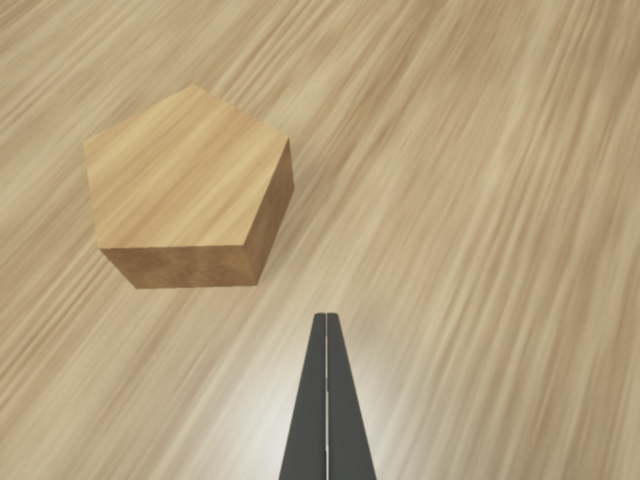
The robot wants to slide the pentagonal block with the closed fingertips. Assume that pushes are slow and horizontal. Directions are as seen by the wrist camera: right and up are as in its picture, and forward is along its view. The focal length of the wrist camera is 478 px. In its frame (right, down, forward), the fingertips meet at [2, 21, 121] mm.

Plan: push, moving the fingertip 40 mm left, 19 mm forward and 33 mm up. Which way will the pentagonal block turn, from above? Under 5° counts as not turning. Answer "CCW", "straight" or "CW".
CW

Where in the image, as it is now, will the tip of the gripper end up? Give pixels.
[187, 198]
